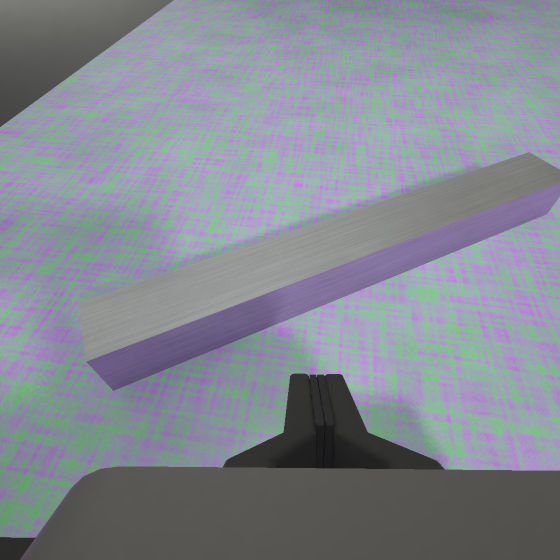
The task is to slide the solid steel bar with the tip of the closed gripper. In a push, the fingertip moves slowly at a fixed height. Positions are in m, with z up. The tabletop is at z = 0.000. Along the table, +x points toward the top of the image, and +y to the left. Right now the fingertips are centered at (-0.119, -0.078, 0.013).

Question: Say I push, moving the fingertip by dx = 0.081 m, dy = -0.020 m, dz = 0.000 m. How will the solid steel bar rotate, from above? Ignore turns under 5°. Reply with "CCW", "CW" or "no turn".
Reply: CW
